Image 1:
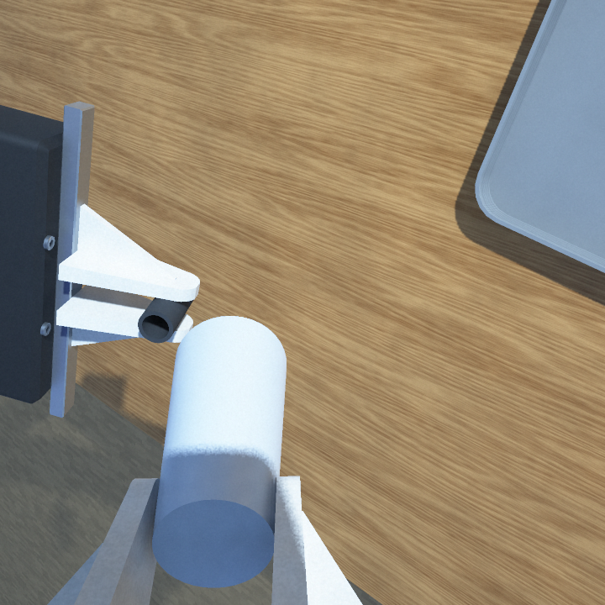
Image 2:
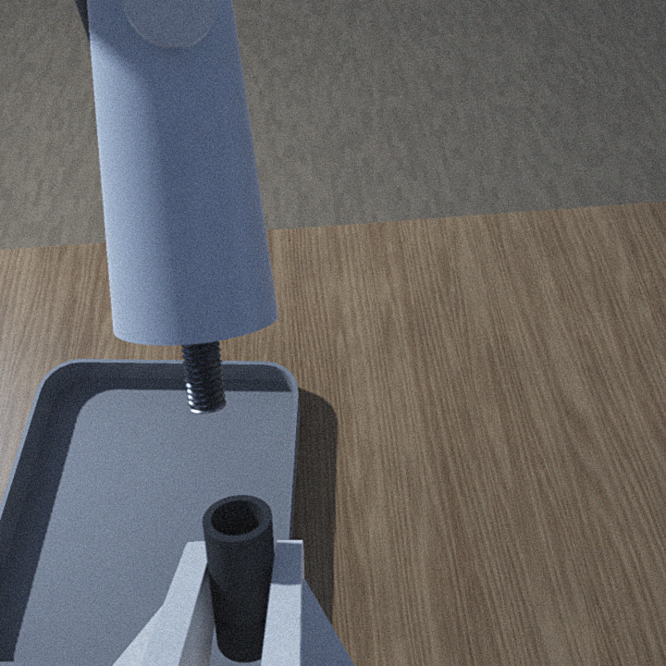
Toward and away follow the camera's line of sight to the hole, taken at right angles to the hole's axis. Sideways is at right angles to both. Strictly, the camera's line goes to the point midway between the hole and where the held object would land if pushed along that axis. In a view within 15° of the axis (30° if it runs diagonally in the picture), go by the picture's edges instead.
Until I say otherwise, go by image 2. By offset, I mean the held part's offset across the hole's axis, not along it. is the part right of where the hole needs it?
no
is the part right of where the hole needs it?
no
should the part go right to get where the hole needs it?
yes
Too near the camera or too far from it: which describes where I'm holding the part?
Too far from it.
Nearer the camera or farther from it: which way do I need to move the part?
Nearer the camera.
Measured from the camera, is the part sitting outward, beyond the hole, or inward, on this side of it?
Outward
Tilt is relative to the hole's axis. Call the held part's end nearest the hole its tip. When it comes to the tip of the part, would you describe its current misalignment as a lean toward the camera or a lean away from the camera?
Toward
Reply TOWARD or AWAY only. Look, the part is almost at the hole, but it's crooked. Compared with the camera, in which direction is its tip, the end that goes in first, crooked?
TOWARD
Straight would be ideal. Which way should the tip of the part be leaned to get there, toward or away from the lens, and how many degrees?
Away from the lens, 9°
